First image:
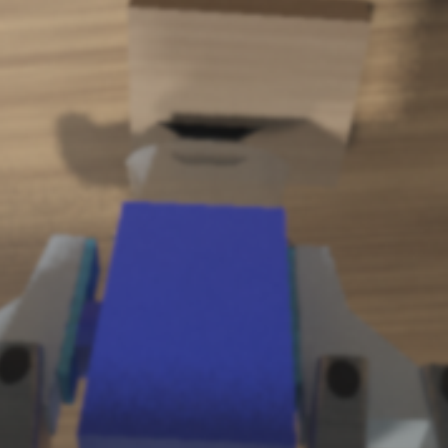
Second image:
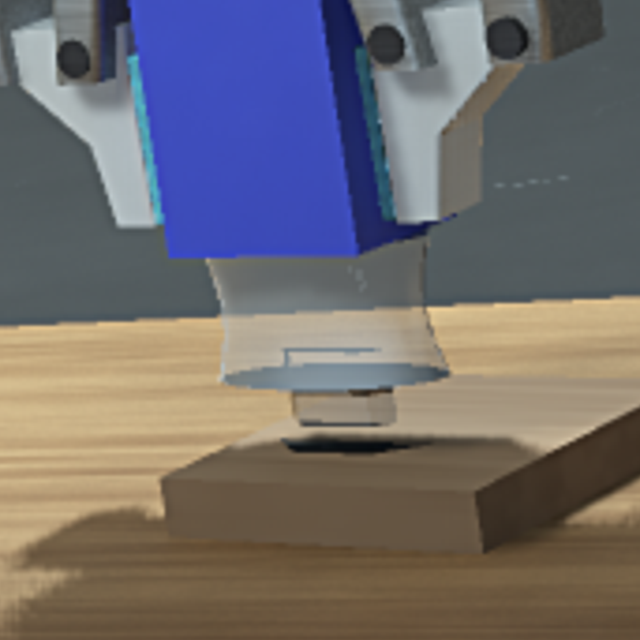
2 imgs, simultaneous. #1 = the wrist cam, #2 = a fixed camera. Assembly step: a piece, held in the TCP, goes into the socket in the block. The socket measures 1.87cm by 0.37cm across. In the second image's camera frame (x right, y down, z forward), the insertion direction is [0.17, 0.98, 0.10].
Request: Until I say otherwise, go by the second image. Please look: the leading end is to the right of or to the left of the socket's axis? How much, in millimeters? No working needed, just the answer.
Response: right, 0.1 mm

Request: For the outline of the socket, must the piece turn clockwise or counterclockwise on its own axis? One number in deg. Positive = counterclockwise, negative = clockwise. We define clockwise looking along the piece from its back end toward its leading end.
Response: -2

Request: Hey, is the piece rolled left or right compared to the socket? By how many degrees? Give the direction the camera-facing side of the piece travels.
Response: right, 2°

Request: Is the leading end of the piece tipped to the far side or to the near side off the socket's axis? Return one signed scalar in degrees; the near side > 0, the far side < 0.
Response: 1

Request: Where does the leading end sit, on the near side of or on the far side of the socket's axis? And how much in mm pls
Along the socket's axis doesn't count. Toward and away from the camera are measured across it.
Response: 0.0 mm
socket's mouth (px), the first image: x=210, y=132
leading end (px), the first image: x=209, y=143
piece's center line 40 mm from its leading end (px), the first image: x=194, y=361
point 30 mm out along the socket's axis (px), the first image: x=200, y=279
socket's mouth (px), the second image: x=343, y=447
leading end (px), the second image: x=340, y=424
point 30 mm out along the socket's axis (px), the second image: x=301, y=189
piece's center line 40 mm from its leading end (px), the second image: x=287, y=77
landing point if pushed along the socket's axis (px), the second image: x=344, y=447
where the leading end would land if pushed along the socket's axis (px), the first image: x=210, y=132
